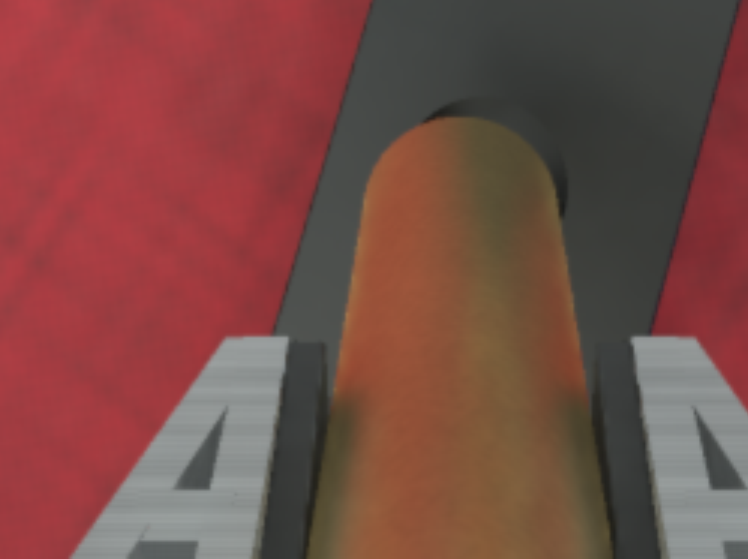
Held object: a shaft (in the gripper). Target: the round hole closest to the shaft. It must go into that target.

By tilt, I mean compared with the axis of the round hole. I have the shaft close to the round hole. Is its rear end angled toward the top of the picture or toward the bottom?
Bottom
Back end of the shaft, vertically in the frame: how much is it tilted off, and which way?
11°, down
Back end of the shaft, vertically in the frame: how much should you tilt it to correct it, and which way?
11°, up
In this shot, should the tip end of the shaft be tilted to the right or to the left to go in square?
It should be tilted to the right.
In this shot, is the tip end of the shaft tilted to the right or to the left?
It's tilted to the left.
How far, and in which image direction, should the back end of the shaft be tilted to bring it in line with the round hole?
7° to the left
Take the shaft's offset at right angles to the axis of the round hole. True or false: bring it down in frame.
True
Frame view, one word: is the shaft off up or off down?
up
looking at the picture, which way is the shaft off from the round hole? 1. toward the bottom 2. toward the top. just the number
2
